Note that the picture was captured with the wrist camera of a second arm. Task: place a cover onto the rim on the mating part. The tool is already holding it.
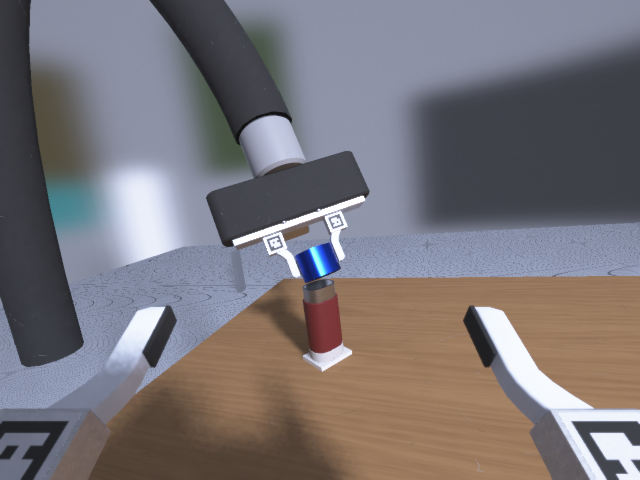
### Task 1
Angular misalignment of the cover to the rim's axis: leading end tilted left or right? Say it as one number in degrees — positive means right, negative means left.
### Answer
15
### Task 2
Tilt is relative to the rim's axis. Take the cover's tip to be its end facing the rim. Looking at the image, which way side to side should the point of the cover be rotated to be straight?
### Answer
Left
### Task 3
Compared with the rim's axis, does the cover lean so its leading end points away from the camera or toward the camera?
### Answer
Toward
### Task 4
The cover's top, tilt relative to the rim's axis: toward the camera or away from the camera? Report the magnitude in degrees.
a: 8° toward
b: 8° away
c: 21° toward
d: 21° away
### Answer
d
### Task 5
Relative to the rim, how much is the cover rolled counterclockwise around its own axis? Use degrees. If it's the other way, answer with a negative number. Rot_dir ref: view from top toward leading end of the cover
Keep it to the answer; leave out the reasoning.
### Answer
-17
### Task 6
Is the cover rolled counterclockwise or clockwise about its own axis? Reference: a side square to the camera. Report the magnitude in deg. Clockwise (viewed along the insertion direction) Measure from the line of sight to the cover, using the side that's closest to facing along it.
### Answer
18° counterclockwise
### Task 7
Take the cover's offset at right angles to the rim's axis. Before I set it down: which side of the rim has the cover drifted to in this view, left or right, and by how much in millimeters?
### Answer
Right, 5.2 millimeters
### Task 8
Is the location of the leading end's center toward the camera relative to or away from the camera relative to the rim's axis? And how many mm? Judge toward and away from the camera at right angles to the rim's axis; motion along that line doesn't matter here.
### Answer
Unclear from this view: probably between 1.0 mm toward and 11.0 mm away. I'd look again from closer, or from another side.
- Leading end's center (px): (323, 276)
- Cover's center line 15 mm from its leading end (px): (317, 261)
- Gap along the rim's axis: 6.6 mm
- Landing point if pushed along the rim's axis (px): (324, 283)
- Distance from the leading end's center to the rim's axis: 5.5 mm
